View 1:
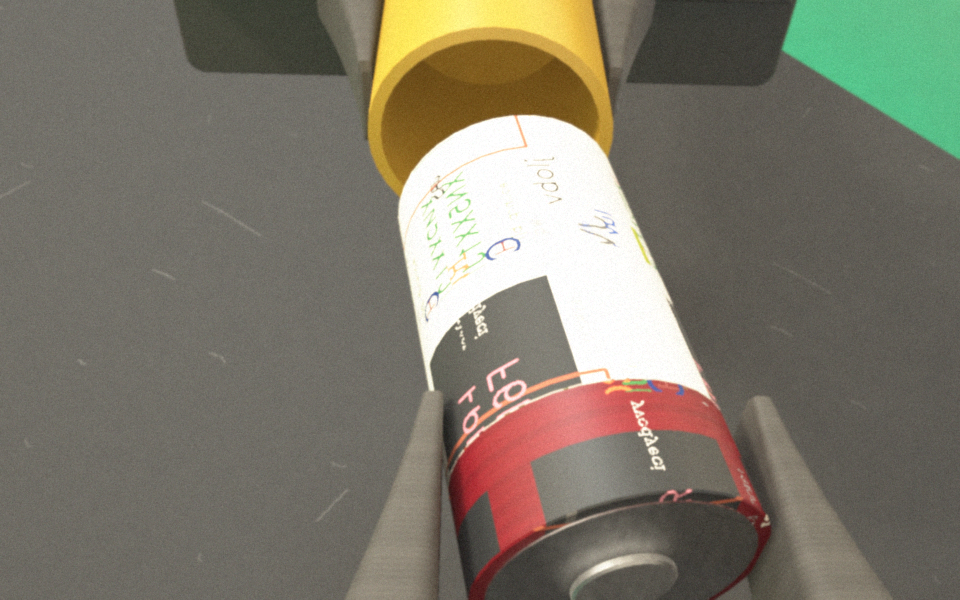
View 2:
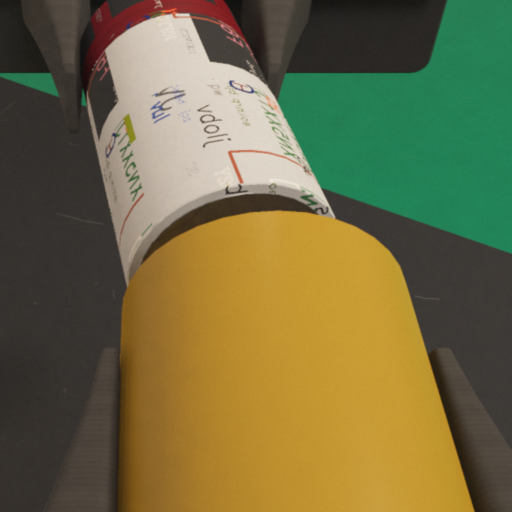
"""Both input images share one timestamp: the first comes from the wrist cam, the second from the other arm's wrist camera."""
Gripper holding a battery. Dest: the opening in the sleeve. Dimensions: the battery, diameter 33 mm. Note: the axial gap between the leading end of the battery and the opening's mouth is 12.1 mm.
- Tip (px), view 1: [506, 205]
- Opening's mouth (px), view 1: [490, 137]
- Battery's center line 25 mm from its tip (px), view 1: [544, 327]
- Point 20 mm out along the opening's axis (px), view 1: [491, 221]
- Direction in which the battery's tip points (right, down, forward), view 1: [-0.18, -0.72, 0.67]
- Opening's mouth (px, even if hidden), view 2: [262, 314]
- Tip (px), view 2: [235, 268]
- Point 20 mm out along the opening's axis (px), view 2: [249, 215]
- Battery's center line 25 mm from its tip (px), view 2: [198, 165]
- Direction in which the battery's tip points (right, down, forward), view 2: [0.18, 0.70, -0.69]
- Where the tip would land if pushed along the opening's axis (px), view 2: [241, 331]
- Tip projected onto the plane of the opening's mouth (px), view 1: [505, 156]
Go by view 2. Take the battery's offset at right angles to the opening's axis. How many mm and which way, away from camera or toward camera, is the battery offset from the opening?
3.1 mm away from the camera.
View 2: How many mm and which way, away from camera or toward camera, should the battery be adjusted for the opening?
3.1 mm toward the camera.
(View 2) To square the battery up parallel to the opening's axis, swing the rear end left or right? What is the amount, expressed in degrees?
Right, 10 degrees
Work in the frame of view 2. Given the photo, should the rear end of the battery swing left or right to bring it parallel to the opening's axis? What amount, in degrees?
Right, 10 degrees
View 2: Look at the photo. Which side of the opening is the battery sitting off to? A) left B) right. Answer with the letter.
A
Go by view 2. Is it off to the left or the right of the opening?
left
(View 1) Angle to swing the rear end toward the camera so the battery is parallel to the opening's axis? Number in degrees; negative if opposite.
1
